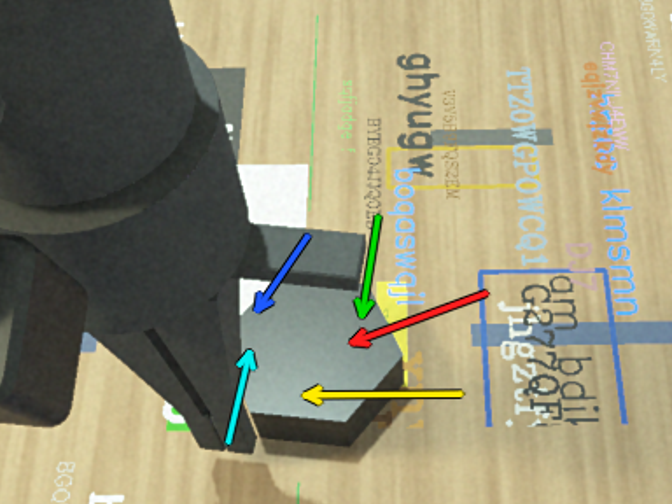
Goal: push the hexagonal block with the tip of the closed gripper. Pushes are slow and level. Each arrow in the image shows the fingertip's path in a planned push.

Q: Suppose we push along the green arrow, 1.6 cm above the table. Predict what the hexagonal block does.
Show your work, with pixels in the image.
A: The push goes from (378, 217) to (361, 315).
In the image, it goes mostly down.
The center of mass is at (314, 360). Projected to the push's height, it's at (312, 355).
The push's line passes right of the center of mass.
Pushing down, right of the center of mass, turns it clockwise.
Answer: It slides, and turns clockwise by about 5° (seen from above).
